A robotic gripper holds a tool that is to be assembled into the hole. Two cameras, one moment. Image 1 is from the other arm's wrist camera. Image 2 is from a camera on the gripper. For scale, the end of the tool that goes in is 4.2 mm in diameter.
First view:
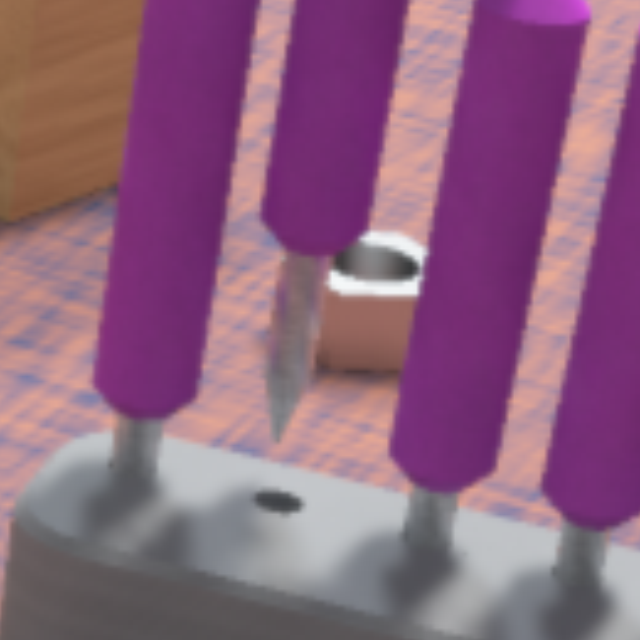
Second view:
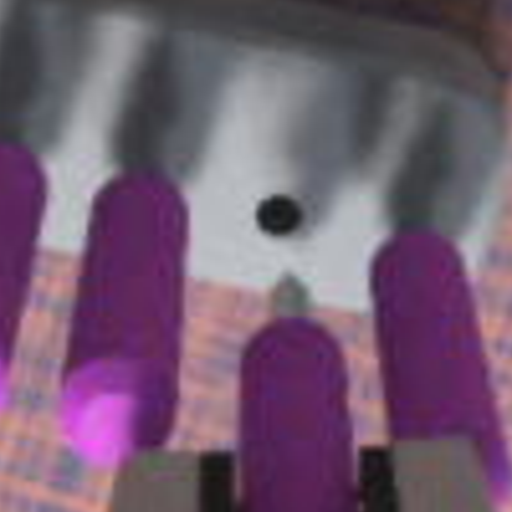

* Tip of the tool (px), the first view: [276, 441]
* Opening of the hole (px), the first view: [278, 501]
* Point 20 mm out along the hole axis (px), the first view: [316, 283]
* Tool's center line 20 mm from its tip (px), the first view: [313, 221]
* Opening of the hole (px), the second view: [278, 216]
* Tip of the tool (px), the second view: [288, 273]
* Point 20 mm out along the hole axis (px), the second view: [281, 302]
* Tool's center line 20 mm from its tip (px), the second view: [292, 365]
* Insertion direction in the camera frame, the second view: [-0.05, -0.41, 0.91]
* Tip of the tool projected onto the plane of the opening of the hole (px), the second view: [287, 258]
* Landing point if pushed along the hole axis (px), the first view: [269, 478]

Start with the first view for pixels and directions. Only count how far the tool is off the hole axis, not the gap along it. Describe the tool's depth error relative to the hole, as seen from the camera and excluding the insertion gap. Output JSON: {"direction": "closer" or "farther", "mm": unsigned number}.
{"direction": "farther", "mm": 4.4}

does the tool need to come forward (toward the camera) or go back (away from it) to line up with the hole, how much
forward, 4.4 mm

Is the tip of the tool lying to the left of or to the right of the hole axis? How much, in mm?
Left, 1.1 mm
